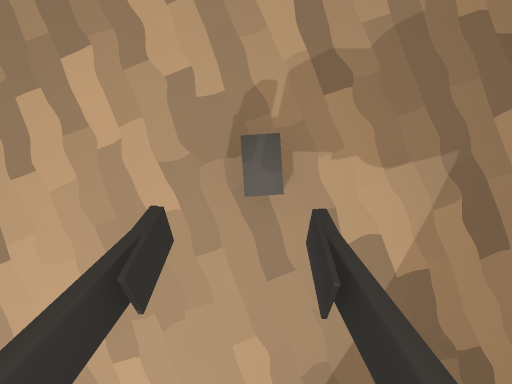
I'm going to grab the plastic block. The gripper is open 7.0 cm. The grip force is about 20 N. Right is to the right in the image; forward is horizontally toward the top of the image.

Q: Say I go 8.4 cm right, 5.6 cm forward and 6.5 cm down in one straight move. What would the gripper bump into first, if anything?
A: The plastic block
